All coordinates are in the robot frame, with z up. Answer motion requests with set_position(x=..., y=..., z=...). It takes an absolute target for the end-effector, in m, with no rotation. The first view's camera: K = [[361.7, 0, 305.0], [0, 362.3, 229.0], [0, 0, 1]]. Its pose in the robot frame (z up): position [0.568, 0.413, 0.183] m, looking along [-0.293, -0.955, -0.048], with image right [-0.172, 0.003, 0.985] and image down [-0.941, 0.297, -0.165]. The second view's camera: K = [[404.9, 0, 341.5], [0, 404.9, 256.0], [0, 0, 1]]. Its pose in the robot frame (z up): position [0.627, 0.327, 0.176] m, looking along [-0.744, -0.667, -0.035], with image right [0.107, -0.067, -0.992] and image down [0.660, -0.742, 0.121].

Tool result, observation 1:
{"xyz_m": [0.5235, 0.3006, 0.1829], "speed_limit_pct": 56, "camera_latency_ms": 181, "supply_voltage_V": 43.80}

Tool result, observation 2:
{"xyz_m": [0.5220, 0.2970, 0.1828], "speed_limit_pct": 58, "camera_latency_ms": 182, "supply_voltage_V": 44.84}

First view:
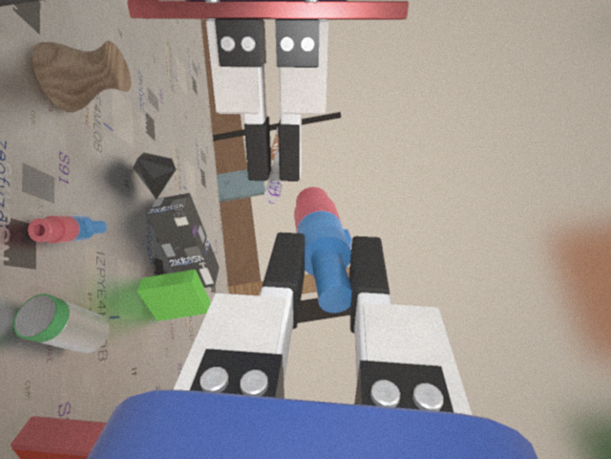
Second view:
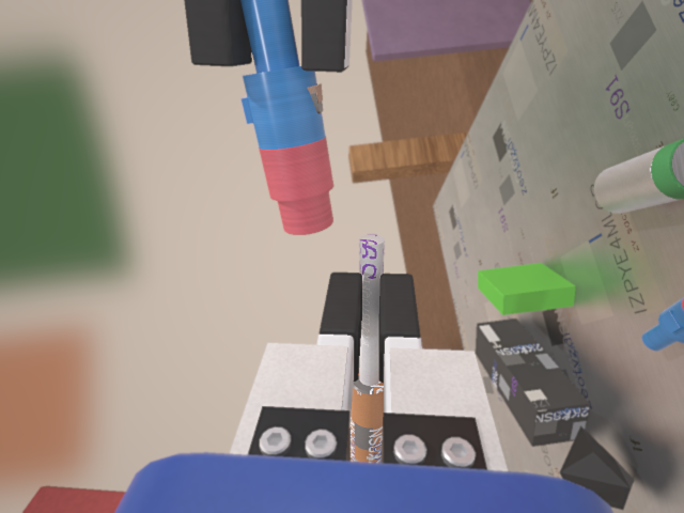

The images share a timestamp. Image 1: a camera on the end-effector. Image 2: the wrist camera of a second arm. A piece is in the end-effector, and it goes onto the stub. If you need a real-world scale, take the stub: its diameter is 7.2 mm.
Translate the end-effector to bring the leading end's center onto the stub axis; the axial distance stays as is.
set_position(x=0.5253, y=0.2964, z=0.1647)

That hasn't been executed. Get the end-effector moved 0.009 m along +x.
set_position(x=0.5310, y=0.2970, z=0.1828)

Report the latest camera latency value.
182 ms
